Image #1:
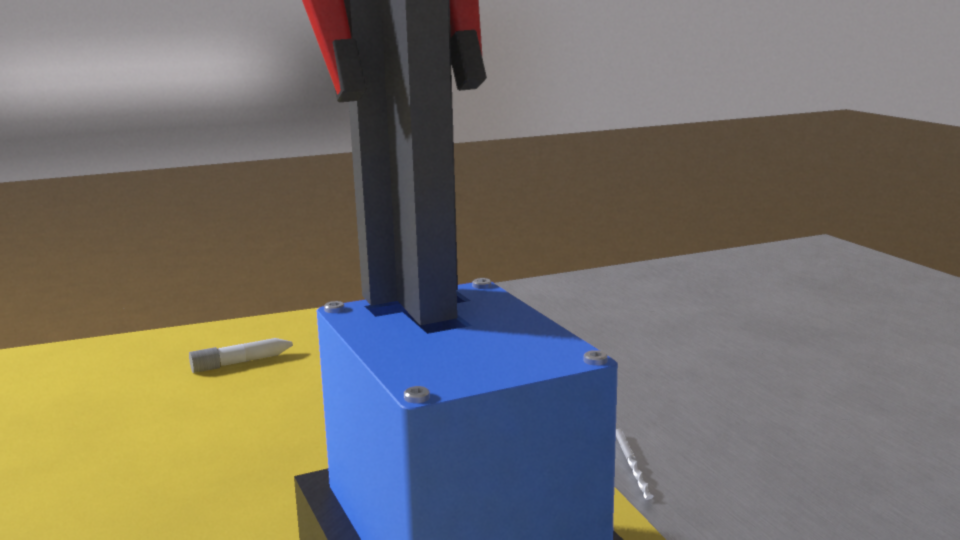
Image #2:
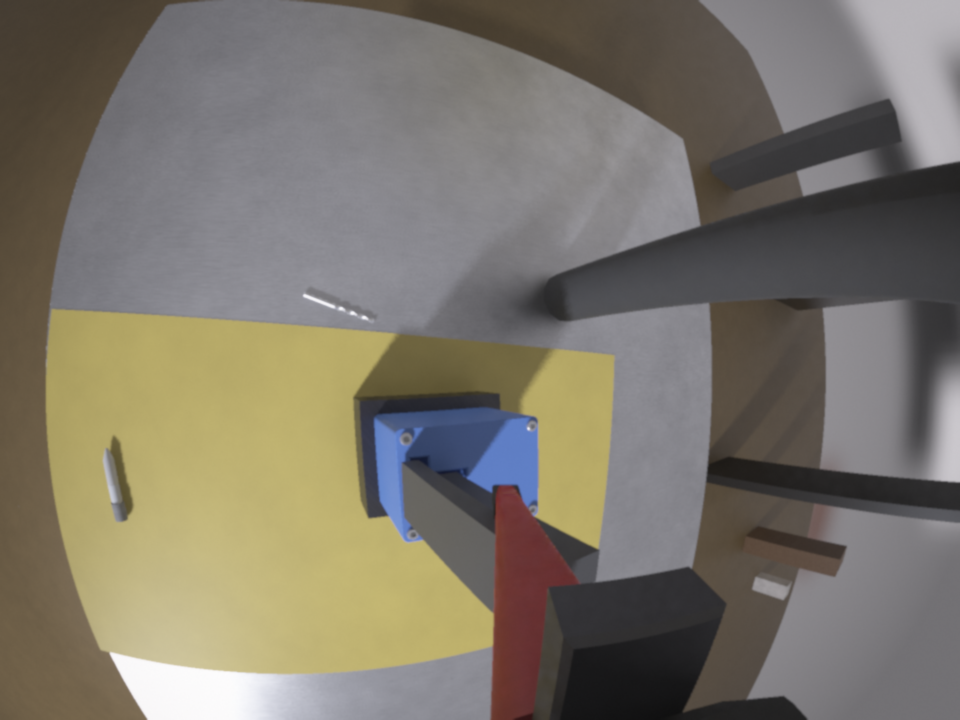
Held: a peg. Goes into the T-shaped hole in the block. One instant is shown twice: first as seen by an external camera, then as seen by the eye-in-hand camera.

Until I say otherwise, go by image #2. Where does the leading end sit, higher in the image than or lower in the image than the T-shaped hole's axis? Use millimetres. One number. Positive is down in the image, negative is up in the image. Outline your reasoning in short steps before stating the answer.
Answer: Leading end at (430, 486), T-shaped hole at (440, 483)
Gap along the axis ≈ 1.3 mm
Pushed straight in, it lands at (429, 486)
Its miss has a component of 1.0 px down in the image
Scale that way ≈ 1.73 px/mm
Offset = 1.0 / 1.73 = 0.6 mm
Answer: 0.6
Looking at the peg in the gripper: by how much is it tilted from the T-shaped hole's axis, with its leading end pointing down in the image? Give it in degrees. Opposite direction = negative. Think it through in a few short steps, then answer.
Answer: Leading end at (430, 486)
50 mm back along its center line: (474, 521)
If it were straight, that would be at (468, 519)
The difference has a component of 2.9 px down in the image
At about 2.14 px/mm, that's 2.9 / 2.14 = 1.4 mm
Its back end leans asin(1.4 / 50) = 2° that way, so its leading end points up in the image
Answer: -2
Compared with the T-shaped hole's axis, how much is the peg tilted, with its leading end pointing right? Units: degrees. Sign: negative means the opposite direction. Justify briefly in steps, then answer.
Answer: Leading end at (430, 486)
50 mm back along its center line: (474, 521)
If it were straight, that would be at (468, 519)
The difference has a component of 7.0 px right
At about 2.21 px/mm, that's 7.0 / 2.21 = 3.2 mm
Its back end leans asin(3.2 / 50) = 4° that way, so its leading end points left
Answer: -4
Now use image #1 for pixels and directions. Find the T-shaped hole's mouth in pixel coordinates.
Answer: (429, 313)
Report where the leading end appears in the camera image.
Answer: (421, 304)
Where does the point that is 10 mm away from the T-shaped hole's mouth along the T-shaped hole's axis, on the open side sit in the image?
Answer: (428, 284)
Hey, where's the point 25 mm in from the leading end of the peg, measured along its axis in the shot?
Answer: (418, 232)
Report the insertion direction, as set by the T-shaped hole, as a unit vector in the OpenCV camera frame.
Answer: [0.02, 0.95, 0.30]
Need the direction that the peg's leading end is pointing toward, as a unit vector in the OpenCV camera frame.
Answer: [0.02, 0.93, 0.36]
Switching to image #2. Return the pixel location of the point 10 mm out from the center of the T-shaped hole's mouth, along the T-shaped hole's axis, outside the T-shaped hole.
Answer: (446, 489)
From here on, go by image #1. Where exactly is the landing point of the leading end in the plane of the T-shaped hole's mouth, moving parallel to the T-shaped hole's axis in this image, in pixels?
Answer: (421, 307)
